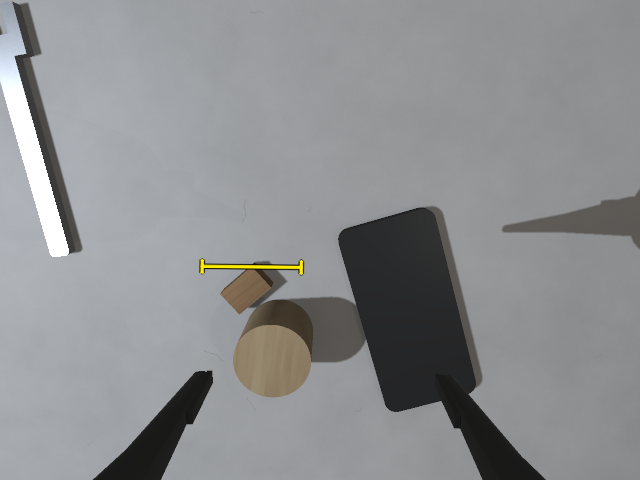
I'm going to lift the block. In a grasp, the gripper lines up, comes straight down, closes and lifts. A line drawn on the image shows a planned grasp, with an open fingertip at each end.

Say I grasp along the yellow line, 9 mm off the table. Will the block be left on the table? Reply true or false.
true
